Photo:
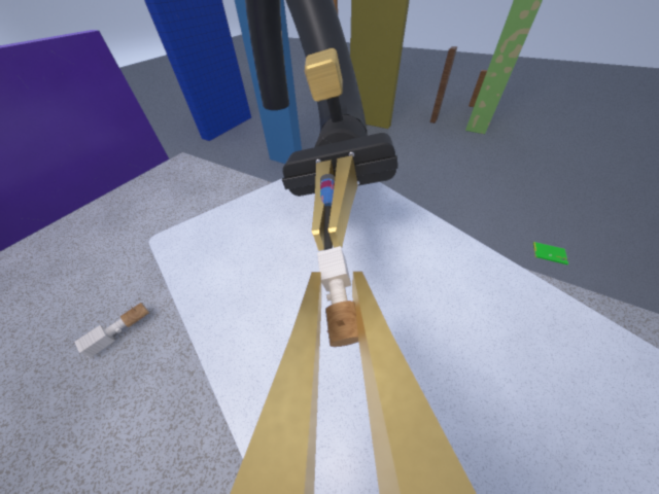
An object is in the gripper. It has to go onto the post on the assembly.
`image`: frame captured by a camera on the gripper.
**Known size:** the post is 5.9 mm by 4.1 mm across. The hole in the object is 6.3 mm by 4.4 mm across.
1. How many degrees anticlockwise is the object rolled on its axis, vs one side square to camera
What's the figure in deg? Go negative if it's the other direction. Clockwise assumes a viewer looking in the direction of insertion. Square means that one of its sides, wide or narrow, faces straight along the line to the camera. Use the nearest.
9
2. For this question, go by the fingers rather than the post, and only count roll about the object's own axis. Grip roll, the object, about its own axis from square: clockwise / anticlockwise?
Anticlockwise
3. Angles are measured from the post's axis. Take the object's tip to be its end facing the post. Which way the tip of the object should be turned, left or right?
It should be turned to the right.
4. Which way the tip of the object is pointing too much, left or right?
It points too much to the left.
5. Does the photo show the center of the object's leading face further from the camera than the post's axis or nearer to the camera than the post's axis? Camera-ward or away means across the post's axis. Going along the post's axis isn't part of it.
Nearer
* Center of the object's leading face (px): [331, 255]
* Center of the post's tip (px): [328, 249]
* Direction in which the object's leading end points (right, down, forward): [-0.12, -0.73, 0.67]
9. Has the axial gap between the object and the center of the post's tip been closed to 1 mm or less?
No
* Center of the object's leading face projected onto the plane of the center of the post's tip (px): [331, 246]
